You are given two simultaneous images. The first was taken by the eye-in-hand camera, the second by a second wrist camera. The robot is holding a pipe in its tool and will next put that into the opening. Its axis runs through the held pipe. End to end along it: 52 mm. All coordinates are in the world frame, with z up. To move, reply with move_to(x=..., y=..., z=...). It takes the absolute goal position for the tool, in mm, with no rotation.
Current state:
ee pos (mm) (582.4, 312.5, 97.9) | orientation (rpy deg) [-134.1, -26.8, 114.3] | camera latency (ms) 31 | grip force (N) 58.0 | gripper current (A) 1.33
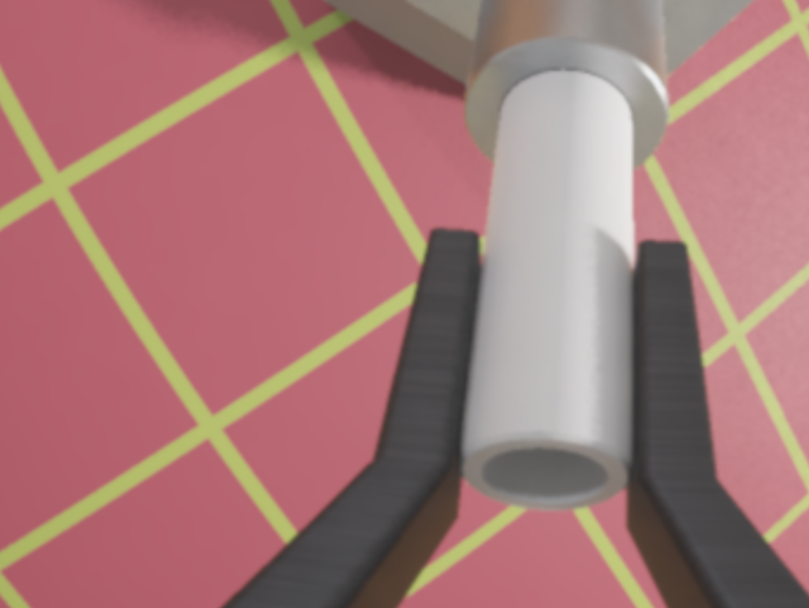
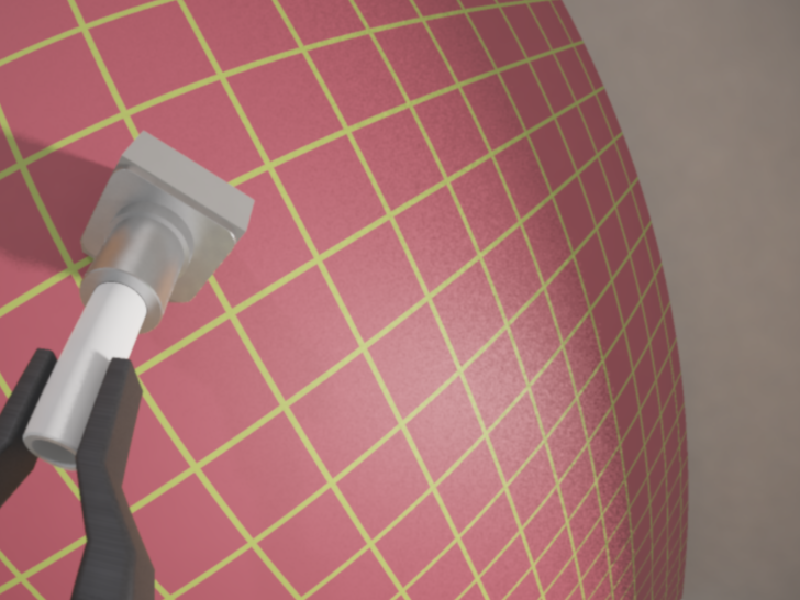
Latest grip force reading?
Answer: 58.0 N

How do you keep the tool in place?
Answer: move_to(x=582.4, y=312.5, z=97.9)
